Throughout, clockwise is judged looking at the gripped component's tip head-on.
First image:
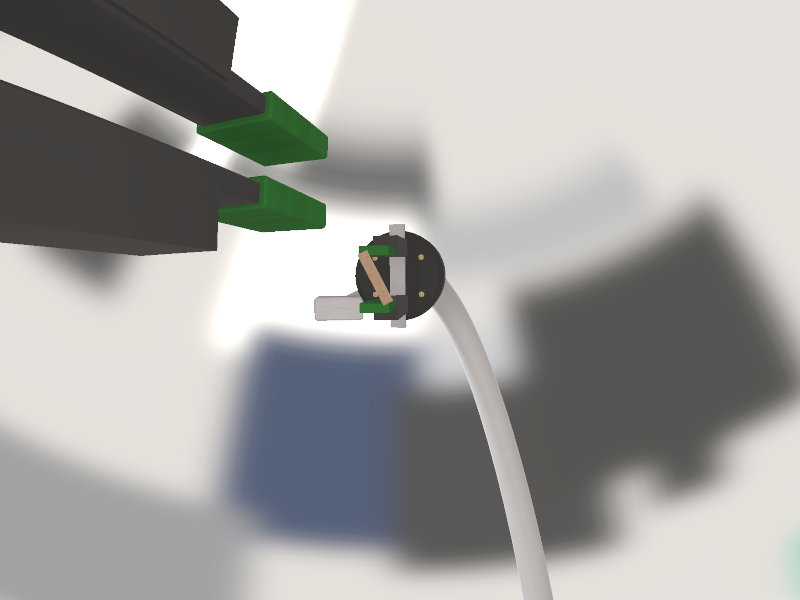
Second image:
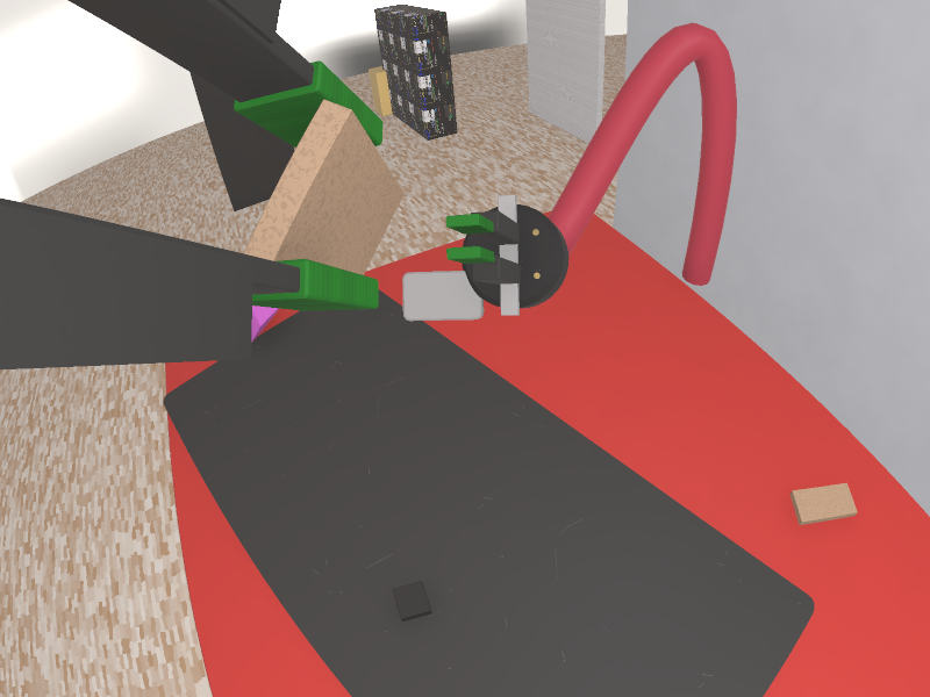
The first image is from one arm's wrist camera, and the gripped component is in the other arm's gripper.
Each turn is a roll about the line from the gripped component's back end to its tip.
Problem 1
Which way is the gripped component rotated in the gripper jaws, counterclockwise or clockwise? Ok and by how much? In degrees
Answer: Counterclockwise, 27 degrees

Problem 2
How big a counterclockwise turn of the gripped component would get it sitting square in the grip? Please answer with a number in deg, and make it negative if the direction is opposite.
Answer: -27
